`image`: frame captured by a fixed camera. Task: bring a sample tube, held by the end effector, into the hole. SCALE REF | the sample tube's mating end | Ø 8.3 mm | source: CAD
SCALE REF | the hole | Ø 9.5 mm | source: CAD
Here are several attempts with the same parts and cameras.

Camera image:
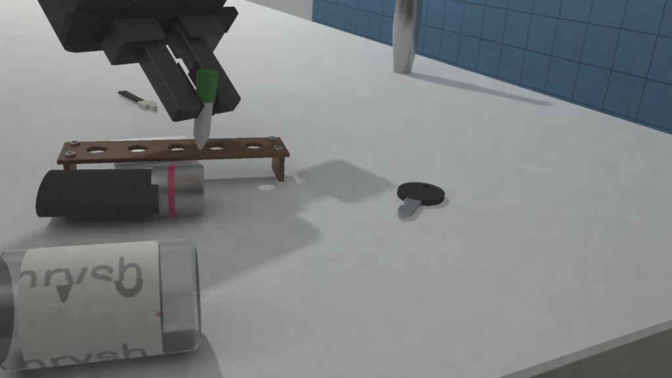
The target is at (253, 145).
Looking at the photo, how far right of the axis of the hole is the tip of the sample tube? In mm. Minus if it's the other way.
-27.9
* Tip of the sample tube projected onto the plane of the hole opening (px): (200, 153)

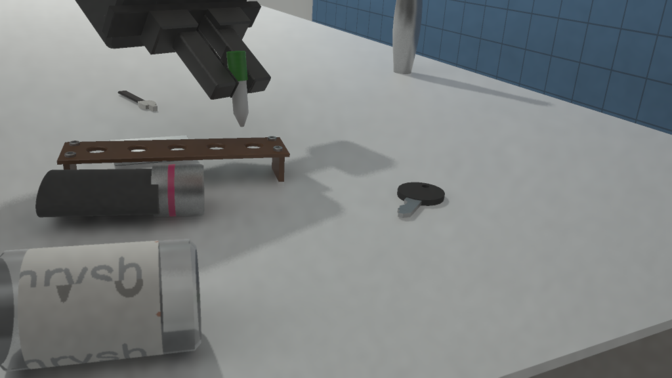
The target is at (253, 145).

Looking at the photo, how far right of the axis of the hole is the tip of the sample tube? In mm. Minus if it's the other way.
-6.2
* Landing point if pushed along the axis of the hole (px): (242, 140)

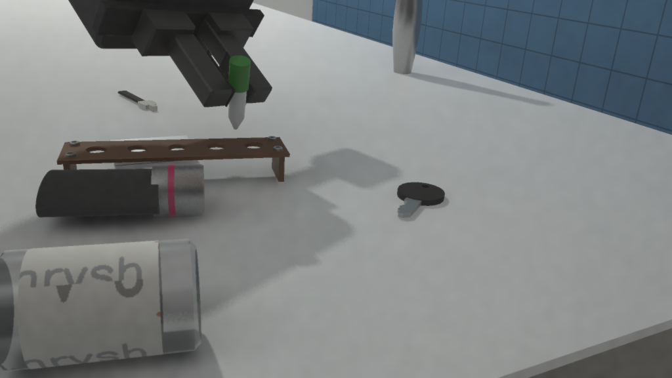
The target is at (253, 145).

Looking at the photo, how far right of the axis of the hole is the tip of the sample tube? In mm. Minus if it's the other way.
-9.5
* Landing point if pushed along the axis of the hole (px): (235, 149)

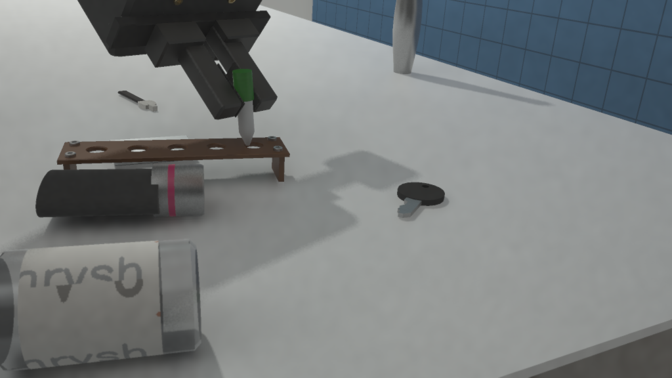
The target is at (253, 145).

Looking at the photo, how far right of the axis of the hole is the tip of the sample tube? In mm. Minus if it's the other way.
-3.1
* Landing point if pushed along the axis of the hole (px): (247, 146)

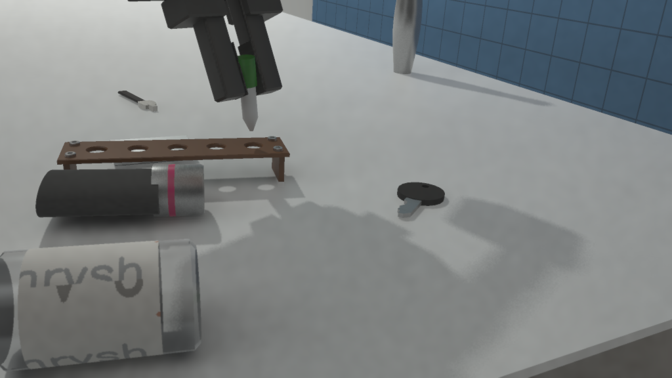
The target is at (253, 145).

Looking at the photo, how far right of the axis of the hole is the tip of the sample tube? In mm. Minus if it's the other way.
-1.2
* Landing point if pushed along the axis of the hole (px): (251, 144)
